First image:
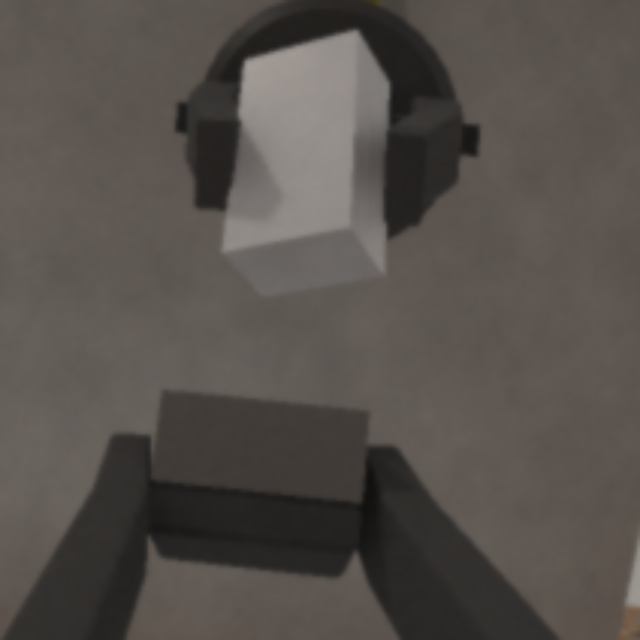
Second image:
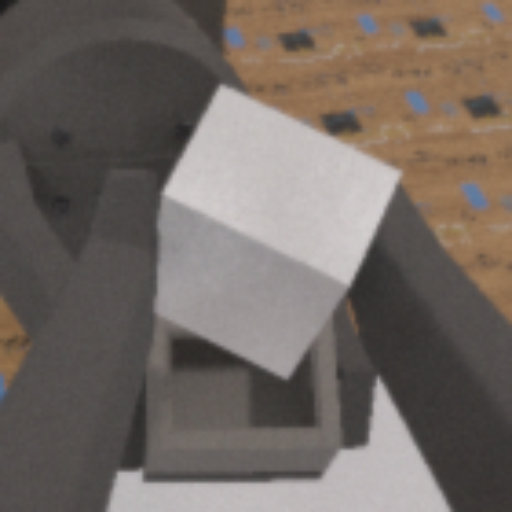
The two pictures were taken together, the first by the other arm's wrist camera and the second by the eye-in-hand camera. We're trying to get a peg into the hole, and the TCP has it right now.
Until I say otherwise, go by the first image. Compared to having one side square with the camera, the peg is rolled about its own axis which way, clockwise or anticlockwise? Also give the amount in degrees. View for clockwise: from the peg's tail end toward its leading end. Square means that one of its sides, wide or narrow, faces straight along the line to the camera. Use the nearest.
27 degrees clockwise
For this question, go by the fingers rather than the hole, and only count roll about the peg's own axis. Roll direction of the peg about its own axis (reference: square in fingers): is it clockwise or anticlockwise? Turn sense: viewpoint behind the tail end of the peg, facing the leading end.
Clockwise
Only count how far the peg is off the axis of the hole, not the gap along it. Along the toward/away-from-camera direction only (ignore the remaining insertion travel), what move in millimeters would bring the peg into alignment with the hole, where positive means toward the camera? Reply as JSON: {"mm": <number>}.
{"mm": -3.1}
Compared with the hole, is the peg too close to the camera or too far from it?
Too close
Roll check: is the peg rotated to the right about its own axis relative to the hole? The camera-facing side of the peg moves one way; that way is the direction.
No
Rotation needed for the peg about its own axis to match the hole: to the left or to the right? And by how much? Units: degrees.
28 degrees right
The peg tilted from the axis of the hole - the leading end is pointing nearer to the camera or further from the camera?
Nearer
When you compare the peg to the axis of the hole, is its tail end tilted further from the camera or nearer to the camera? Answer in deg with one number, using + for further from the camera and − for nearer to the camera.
6
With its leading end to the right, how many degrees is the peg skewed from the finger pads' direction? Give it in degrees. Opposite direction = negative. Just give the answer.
1
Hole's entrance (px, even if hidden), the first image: [264, 423]
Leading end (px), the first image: [303, 264]
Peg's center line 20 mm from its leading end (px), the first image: [310, 177]
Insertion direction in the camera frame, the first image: [-0.14, 0.96, -0.24]
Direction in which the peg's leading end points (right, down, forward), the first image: [-0.14, 0.93, -0.34]
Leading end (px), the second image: [237, 297]
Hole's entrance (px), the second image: [242, 379]
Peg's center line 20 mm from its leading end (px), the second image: [254, 256]
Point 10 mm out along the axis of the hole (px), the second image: [249, 360]
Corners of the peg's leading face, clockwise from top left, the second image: [189, 218], [330, 288], [286, 379], [142, 306]
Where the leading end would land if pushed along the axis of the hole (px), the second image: [219, 363]
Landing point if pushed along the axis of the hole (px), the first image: [288, 420]
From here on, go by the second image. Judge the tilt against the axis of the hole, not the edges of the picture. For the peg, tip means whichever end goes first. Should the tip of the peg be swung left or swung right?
It should be swung right.
